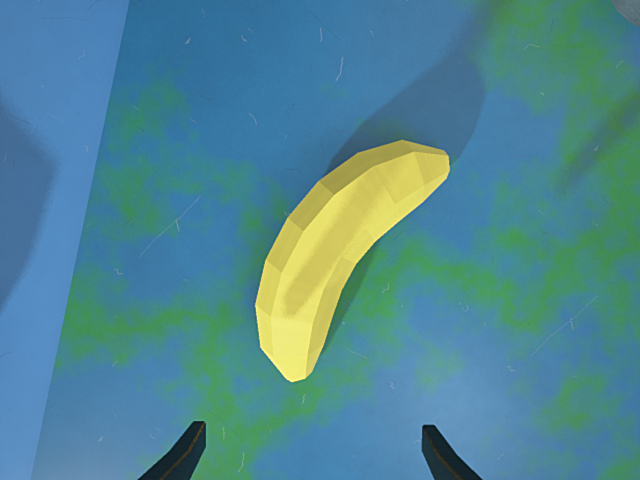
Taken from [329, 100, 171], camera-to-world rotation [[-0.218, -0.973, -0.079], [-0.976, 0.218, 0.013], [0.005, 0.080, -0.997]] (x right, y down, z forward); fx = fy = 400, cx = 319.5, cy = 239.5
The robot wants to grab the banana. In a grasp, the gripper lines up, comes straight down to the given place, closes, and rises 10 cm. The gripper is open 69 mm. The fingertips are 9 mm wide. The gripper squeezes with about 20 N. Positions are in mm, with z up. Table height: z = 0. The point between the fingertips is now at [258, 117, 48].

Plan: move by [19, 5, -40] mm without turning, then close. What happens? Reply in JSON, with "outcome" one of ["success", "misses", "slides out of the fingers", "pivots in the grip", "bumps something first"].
{"outcome": "success"}
